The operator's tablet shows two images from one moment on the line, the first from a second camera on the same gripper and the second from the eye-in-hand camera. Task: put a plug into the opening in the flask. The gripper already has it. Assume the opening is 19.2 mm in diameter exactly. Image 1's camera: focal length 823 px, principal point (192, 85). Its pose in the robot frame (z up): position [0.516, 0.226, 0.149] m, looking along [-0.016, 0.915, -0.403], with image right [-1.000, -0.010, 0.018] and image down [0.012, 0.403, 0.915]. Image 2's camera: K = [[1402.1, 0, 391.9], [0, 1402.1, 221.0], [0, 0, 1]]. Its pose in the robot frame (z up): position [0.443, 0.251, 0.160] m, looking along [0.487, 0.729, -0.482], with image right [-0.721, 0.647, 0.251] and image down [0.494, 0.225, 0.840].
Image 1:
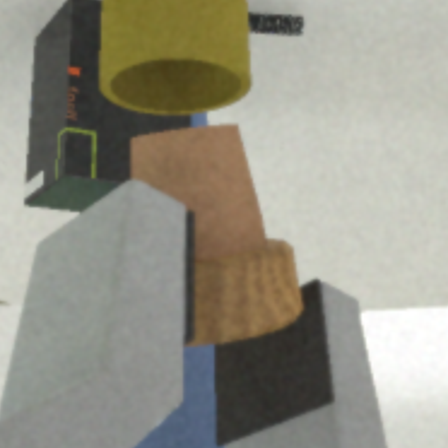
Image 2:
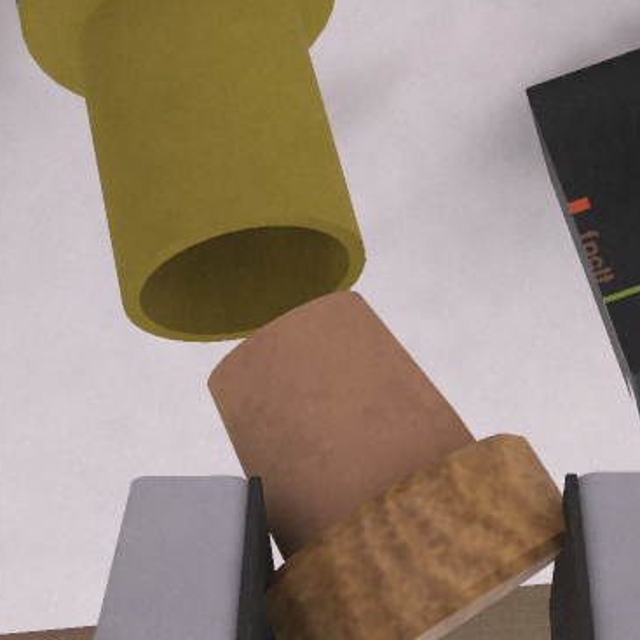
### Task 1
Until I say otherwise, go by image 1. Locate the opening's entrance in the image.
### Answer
(175, 86)
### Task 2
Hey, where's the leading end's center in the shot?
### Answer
(184, 131)
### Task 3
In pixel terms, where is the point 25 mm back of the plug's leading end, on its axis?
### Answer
(208, 305)
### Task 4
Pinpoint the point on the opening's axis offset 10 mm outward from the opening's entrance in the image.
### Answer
(176, 151)
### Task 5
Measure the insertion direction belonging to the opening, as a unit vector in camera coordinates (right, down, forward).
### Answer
[-0.02, -0.92, 0.40]
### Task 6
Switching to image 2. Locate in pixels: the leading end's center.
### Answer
(285, 341)
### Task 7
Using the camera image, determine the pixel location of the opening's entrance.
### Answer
(246, 283)
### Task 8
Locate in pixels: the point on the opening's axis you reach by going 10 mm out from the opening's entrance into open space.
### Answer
(269, 382)
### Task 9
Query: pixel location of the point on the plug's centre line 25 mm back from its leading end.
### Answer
(435, 590)
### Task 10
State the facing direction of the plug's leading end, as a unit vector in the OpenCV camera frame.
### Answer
[-0.52, -0.80, 0.29]
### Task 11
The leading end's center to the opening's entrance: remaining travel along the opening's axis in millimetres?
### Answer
6 mm
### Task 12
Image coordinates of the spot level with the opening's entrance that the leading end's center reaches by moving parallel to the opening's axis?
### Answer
(270, 281)
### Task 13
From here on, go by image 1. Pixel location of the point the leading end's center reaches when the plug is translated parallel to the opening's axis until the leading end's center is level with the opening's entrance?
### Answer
(183, 92)
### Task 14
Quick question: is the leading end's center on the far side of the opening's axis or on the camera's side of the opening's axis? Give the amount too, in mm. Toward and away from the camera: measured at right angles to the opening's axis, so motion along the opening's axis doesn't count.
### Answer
far side, 2 mm
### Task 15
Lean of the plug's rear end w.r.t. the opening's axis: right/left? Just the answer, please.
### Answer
right
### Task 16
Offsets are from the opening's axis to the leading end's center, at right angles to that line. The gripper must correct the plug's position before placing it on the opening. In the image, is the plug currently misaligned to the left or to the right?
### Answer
To the right
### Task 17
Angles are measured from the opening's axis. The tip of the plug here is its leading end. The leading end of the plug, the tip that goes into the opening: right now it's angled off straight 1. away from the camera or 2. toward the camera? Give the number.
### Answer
2
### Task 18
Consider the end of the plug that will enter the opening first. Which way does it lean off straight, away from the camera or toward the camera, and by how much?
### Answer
Toward the camera, 18°
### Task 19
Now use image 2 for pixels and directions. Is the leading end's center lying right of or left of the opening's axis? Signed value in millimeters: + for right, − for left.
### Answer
2
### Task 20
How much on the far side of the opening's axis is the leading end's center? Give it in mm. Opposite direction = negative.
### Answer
1
